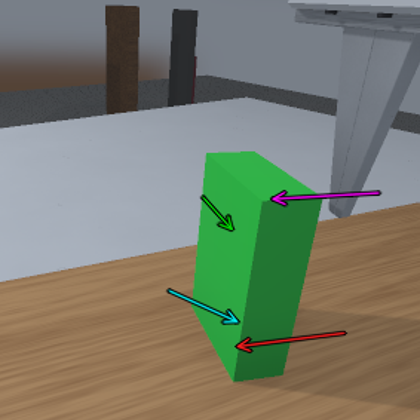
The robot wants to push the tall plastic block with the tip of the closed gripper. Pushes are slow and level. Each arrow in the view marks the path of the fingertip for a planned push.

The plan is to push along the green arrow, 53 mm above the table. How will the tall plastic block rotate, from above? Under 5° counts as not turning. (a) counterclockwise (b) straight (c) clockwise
b
